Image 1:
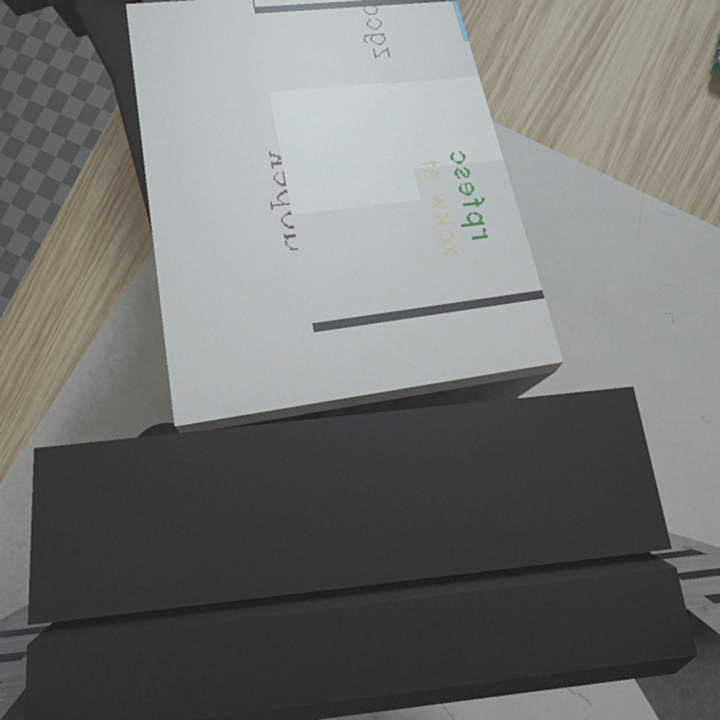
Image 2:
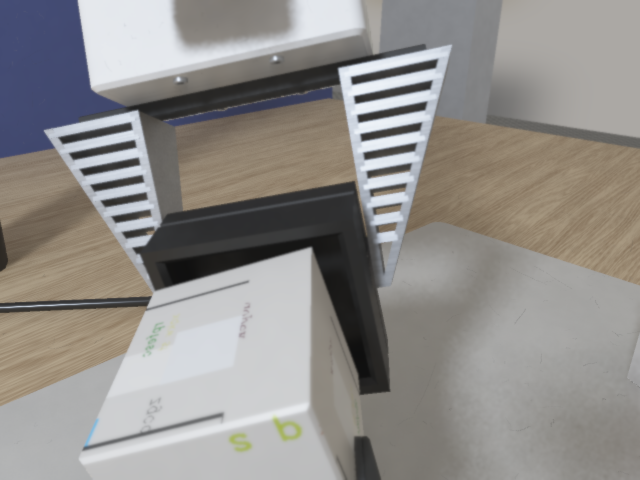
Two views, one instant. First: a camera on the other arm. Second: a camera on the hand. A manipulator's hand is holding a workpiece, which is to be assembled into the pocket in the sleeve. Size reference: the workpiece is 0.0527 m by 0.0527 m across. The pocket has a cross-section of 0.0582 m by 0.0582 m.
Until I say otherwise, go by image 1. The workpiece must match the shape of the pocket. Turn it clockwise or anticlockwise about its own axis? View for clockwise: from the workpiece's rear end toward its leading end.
clockwise
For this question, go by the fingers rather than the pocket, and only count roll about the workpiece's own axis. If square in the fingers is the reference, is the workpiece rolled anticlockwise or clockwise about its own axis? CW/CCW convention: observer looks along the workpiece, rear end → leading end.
anticlockwise
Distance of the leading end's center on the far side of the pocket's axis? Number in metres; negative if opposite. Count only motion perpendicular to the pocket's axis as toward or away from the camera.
0.0000
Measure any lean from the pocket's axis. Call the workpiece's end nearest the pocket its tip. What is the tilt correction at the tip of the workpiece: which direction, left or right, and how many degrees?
Left, 5°
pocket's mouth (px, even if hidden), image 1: (342, 456)
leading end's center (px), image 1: (358, 435)
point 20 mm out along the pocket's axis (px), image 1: (330, 344)
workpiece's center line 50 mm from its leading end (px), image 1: (309, 182)
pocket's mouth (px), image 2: (271, 326)
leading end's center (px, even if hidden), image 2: (260, 333)
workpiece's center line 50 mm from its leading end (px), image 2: (244, 450)
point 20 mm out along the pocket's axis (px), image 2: (261, 365)
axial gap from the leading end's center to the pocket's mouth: 0.0032 m
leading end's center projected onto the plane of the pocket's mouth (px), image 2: (262, 327)
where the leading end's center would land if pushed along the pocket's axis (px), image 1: (360, 454)
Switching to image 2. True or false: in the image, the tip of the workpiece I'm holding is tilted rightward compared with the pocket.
False
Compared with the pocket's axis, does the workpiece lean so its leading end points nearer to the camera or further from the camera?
further
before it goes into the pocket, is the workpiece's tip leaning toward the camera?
no
